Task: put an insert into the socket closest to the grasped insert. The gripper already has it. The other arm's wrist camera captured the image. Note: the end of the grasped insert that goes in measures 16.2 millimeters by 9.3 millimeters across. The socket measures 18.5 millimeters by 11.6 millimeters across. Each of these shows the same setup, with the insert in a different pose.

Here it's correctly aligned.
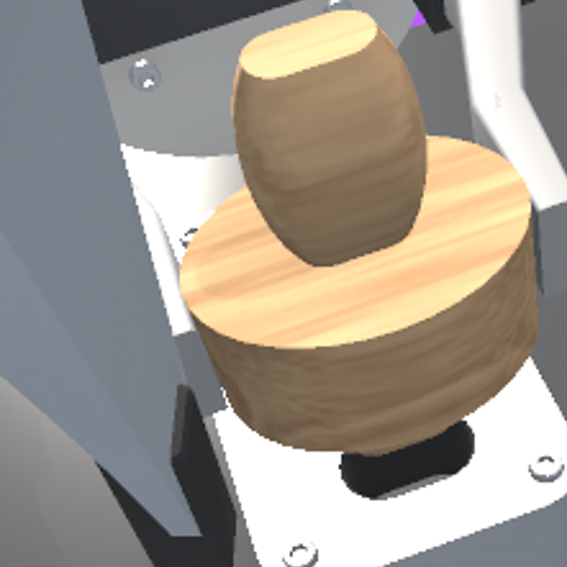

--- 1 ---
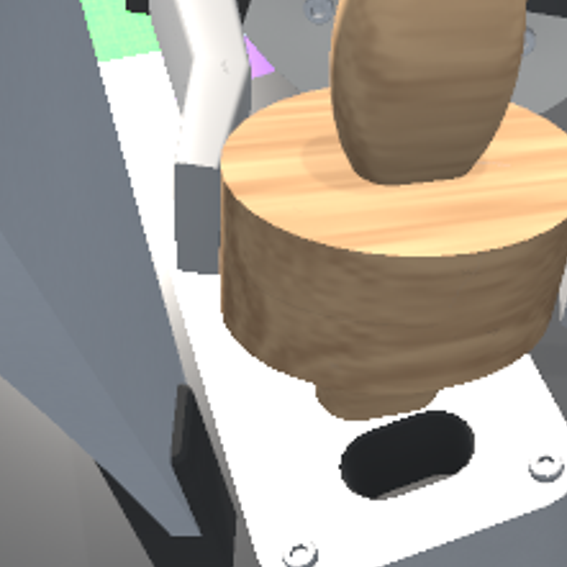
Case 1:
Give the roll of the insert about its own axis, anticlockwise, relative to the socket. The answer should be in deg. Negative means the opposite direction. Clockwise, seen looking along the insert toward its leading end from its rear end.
3
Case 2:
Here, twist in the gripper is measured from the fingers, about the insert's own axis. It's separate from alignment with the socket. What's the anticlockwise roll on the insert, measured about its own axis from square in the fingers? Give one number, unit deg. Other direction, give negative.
25
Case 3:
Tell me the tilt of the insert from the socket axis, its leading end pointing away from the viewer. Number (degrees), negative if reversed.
-4
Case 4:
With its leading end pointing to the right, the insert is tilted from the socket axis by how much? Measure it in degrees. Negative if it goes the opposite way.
-17
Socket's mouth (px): (407, 454)
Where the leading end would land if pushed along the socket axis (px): (396, 468)

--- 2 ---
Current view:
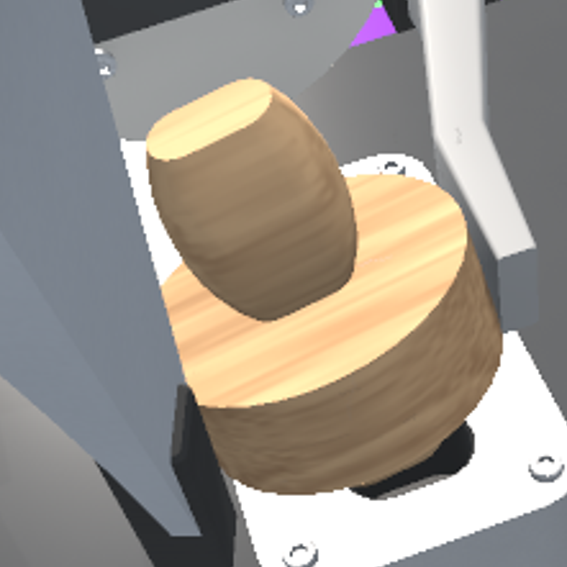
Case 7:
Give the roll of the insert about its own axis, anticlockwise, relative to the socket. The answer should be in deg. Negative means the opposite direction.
0
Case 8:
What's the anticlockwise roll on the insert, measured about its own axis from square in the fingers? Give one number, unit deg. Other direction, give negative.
0
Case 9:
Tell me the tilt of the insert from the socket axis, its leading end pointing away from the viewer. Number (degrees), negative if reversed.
0
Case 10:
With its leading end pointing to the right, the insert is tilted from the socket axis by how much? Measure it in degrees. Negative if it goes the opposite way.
9
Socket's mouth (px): (407, 454)
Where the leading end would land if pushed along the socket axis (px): (393, 463)

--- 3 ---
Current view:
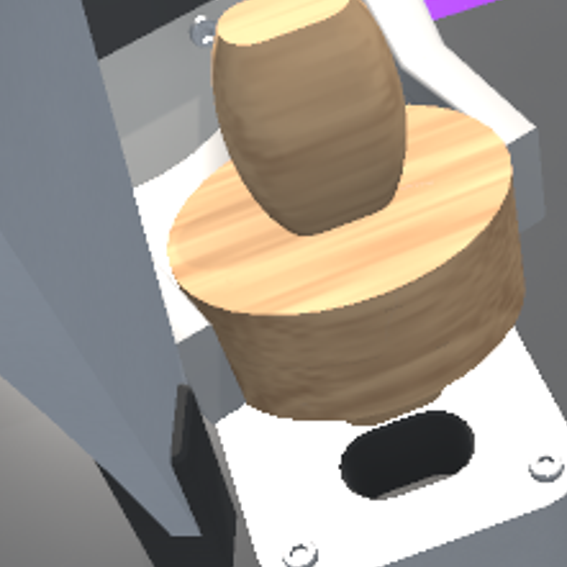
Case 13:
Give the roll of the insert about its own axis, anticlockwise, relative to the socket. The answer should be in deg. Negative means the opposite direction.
1
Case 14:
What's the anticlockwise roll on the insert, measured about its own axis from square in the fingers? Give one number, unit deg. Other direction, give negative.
-15
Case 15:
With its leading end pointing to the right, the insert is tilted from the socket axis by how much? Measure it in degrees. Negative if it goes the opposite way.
1
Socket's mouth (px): (407, 454)
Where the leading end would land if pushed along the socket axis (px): (400, 431)

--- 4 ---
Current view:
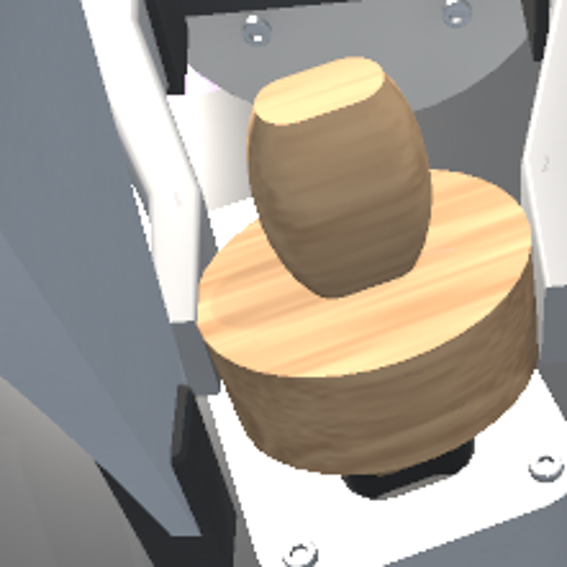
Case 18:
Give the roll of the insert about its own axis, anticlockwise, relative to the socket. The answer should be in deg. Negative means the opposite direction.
0
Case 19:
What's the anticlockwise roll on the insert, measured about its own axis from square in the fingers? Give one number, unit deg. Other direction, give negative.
15
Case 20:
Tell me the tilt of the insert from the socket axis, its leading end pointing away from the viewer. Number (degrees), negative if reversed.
0
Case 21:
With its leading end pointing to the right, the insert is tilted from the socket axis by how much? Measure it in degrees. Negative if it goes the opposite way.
0
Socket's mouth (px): (407, 454)
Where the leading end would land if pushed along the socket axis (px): (406, 448)
